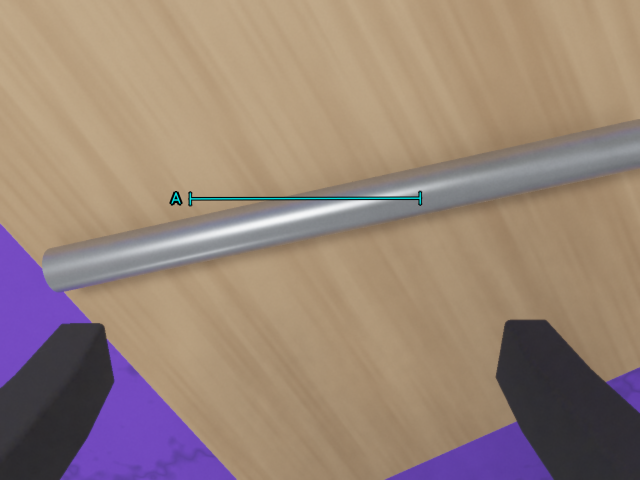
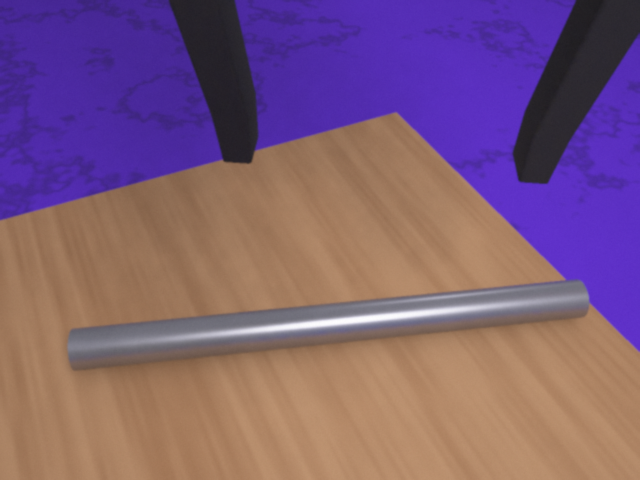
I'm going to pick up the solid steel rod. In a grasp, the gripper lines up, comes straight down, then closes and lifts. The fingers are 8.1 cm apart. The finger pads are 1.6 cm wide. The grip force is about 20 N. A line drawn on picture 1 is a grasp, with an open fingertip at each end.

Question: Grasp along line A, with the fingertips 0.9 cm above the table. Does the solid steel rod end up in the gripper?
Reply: No.
